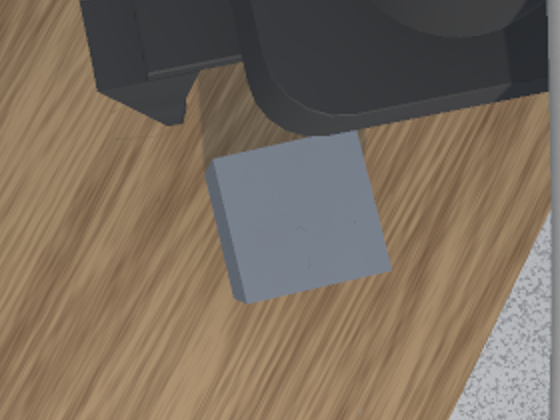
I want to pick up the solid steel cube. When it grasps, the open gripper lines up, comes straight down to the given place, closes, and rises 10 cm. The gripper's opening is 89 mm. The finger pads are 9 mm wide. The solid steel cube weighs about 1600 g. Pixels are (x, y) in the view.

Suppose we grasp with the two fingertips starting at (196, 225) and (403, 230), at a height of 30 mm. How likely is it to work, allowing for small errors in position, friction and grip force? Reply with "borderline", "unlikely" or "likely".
borderline
